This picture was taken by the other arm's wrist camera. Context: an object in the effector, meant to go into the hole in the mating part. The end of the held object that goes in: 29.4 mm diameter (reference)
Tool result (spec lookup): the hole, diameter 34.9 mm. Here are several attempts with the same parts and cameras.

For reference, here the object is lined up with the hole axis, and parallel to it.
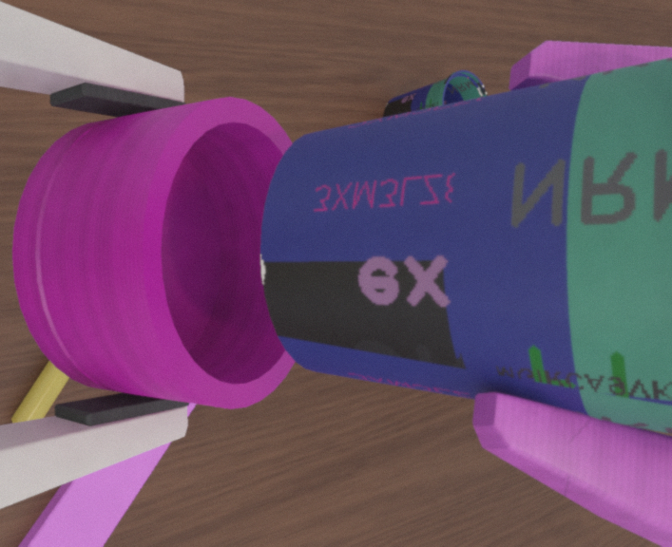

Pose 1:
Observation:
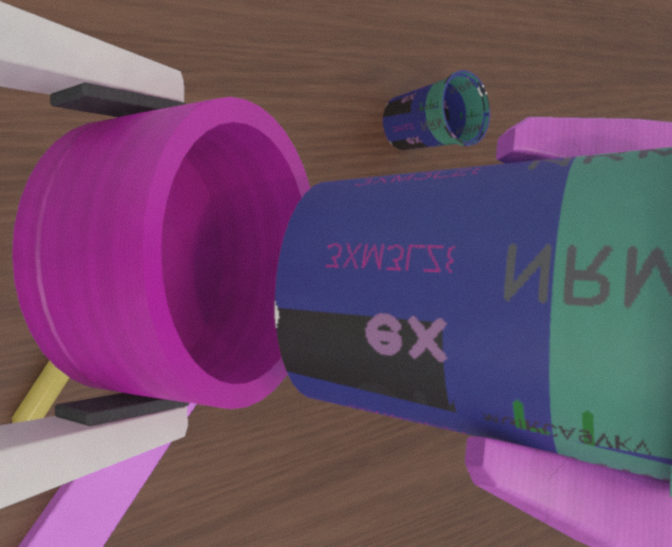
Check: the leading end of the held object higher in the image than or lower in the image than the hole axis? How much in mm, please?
Lower, 5 mm
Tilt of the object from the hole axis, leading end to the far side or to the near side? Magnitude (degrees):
Near side, 3°

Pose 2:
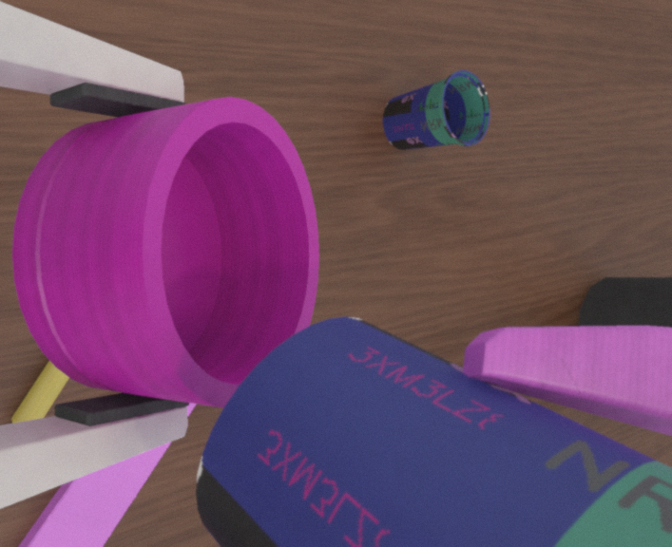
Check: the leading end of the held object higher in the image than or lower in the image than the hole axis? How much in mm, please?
Lower, 22 mm
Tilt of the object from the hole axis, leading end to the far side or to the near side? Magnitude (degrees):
Far side, 10°
